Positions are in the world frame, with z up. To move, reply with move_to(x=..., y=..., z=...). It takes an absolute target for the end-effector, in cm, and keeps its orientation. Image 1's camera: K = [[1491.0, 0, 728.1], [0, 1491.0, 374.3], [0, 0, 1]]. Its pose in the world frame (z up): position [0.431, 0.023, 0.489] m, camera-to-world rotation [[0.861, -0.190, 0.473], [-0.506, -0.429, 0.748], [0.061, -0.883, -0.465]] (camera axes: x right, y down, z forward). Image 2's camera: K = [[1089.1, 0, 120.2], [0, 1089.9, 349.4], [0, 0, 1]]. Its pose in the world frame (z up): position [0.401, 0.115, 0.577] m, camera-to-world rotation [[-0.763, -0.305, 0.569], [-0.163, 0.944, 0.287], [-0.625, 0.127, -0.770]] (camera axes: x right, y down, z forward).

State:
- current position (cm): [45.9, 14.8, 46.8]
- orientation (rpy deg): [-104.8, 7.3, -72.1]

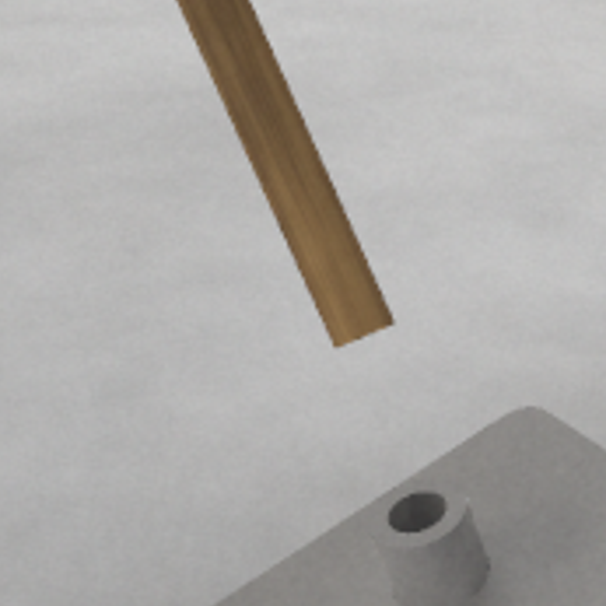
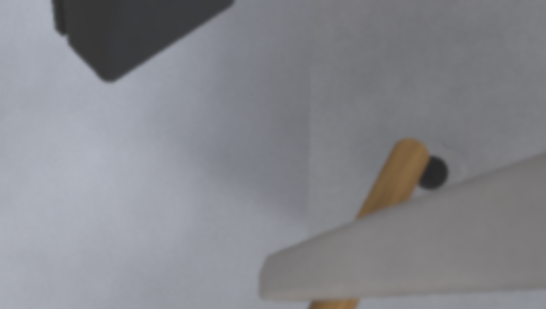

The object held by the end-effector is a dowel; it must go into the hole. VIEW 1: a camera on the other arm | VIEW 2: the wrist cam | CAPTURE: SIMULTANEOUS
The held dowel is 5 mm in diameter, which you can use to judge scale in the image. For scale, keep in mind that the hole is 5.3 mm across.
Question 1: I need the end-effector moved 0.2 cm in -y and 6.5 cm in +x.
move_to(x=52.4, y=14.6, z=46.8)
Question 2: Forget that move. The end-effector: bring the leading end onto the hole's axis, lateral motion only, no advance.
move_to(x=45.8, y=15.0, z=46.8)
